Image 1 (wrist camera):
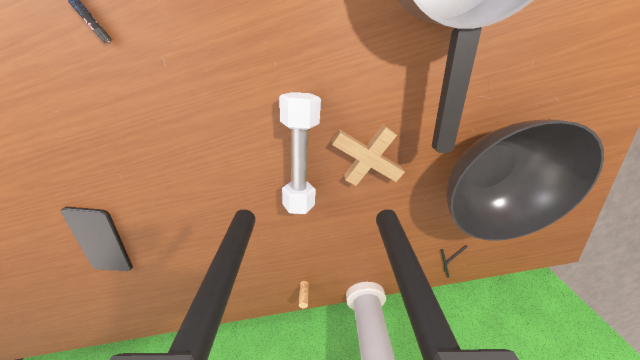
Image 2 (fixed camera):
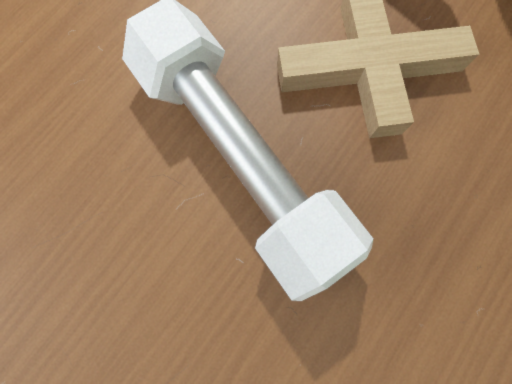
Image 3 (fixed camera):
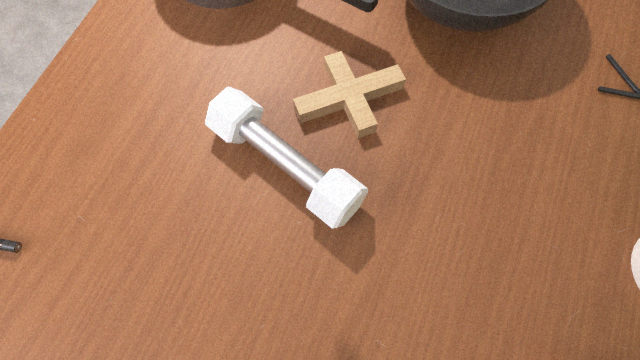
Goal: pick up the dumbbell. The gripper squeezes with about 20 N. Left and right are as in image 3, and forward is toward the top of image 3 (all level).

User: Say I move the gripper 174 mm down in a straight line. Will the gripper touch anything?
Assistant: No.
